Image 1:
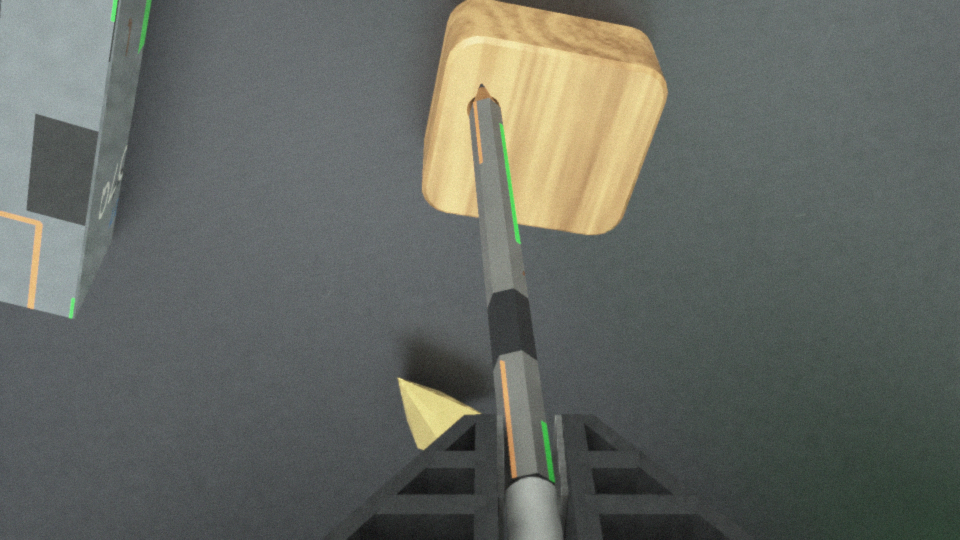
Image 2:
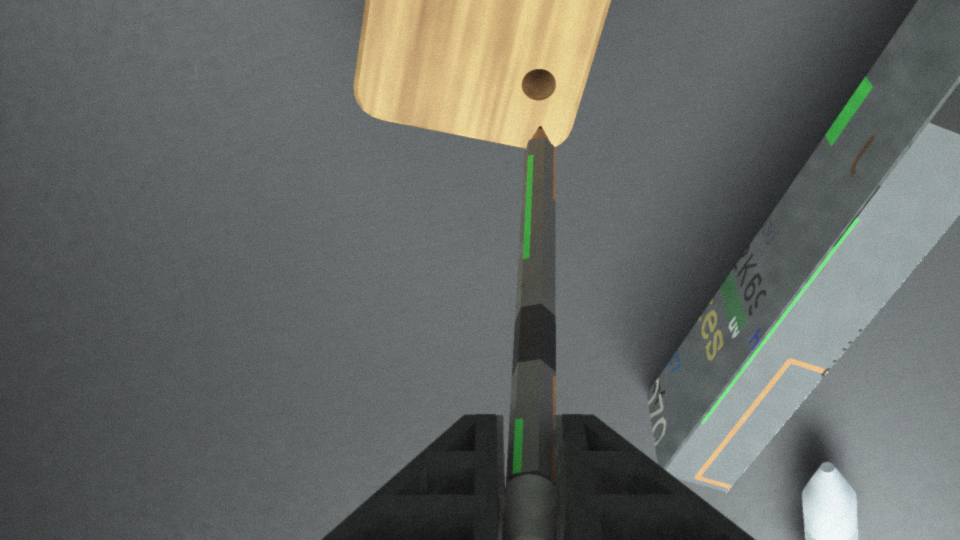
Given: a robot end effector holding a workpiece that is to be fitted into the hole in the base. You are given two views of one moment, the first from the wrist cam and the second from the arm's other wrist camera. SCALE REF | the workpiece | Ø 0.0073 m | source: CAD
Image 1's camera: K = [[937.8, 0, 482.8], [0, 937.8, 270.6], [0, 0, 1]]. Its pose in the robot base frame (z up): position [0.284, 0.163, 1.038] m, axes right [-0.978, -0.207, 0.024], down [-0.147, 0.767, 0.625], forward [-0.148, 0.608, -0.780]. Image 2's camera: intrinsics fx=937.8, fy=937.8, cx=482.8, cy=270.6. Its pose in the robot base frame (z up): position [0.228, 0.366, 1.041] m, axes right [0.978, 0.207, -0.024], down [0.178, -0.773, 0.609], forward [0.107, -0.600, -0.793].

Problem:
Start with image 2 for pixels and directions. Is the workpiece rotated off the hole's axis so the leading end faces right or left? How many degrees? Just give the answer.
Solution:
2° right

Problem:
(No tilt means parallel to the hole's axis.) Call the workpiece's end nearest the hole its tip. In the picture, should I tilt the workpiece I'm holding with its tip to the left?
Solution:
Yes

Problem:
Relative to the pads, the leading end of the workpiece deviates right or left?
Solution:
right

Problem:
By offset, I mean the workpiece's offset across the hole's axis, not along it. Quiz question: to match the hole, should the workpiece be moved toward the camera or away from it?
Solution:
Toward it

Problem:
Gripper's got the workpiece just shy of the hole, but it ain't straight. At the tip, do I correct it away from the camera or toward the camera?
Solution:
Toward

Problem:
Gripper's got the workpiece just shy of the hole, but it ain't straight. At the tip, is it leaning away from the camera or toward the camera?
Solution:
Away
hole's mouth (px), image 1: (483, 110)
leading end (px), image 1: (481, 84)
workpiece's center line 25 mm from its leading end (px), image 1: (488, 145)
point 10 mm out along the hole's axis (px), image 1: (484, 131)
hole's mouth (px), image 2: (538, 84)
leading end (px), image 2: (540, 127)
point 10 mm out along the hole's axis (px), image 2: (539, 104)
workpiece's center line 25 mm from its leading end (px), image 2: (538, 179)
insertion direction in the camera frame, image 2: [0.02, -0.61, 0.79]
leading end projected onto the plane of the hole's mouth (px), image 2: (539, 118)
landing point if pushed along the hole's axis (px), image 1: (481, 76)

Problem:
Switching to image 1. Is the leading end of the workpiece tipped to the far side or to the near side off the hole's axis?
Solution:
near side

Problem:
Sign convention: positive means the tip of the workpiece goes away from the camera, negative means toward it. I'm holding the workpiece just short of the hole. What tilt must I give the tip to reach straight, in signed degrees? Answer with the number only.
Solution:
2
